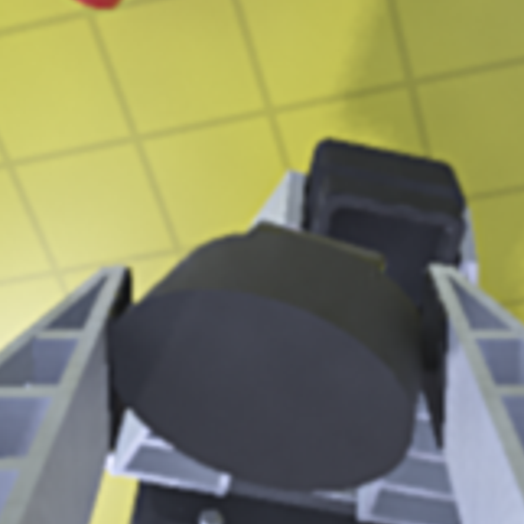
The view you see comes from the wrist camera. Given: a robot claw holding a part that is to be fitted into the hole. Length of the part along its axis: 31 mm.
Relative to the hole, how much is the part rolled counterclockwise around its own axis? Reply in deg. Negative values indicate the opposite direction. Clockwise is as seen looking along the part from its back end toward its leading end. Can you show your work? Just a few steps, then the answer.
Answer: Across its leading end, its midline runs from (247, 278) to (368, 316)
Matched to the hole, that would run from (247, 278) to (368, 316)
So it's rolled about 0°
=> 0
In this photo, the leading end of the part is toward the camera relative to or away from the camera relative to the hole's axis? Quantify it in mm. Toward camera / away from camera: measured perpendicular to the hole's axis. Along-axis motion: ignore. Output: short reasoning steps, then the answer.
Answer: Leading end at (307, 297), hole at (380, 270)
Gap along the axis ≈ 32.2 mm
Pushed straight in, it lands at (305, 199)
Its miss has a component of 77.3 px toward the camera
Scale that way ≈ 5.12 px/mm
Offset = 77.3 / 5.12 = 15.1 mm
=> 15.1 mm toward
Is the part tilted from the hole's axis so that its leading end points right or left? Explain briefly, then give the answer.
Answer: Leading end at (307, 297)
30 mm back along its center line: (257, 386)
If it were straight, that would be at (309, 439)
The difference has a component of 45.9 px left
At about 9.0 px/mm, that's 45.9 / 9.0 = 5.1 mm
Its back end leans asin(5.1 / 30) = 10° that way, so its leading end points right
=> right
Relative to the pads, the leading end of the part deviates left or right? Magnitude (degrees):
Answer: 12° right
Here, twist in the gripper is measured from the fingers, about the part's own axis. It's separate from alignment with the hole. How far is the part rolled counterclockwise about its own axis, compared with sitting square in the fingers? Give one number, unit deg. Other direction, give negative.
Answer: -13
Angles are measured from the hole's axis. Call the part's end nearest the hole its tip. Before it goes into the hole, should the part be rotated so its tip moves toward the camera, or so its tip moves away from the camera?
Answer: It should be rotated so its tip moves toward the camera.
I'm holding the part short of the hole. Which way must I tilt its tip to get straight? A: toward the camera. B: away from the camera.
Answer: A
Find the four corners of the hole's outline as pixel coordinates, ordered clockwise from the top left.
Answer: (335, 204), (454, 229), (422, 333), (308, 310)
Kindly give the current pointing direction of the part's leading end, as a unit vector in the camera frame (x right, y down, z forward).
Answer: [0.19, -0.08, 0.98]
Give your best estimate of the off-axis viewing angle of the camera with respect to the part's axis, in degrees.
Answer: 22
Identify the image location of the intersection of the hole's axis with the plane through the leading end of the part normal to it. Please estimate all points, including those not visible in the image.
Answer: (398, 381)
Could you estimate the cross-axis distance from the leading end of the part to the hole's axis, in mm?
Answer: 19.2
